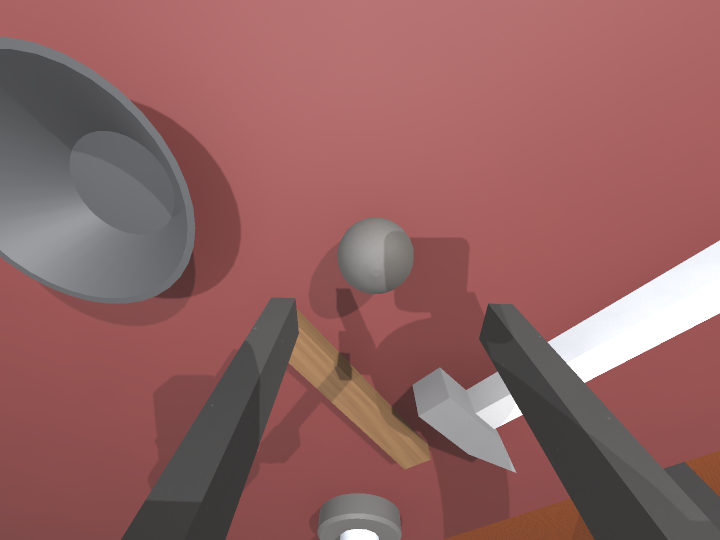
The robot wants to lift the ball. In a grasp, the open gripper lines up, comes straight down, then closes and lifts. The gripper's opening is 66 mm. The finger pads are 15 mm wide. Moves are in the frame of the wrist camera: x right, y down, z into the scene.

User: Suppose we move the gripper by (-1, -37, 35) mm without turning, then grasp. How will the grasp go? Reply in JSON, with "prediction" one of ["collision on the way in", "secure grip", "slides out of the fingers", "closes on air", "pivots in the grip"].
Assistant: {"prediction": "slides out of the fingers"}

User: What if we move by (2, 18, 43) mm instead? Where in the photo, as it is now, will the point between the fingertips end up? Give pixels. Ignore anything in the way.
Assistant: (383, 338)
